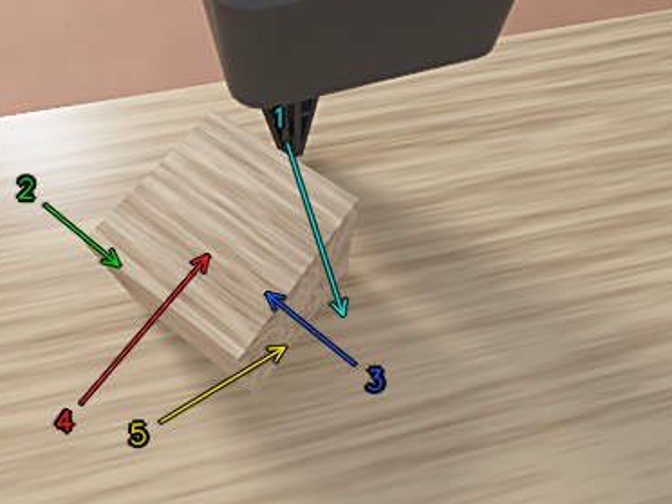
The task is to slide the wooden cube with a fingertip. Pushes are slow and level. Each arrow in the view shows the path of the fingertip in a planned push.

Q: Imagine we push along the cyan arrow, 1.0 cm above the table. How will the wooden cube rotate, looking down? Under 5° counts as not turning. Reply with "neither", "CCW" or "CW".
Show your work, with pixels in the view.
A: The push goes from (287, 142) to (343, 315).
In the view, it goes mostly down.
The center of mass is at (235, 255). Projected to the push's height, it's at (240, 274).
The push's line passes right of the center of mass.
Pushing down, right of the center of mass, turns it clockwise.
Answer: CW
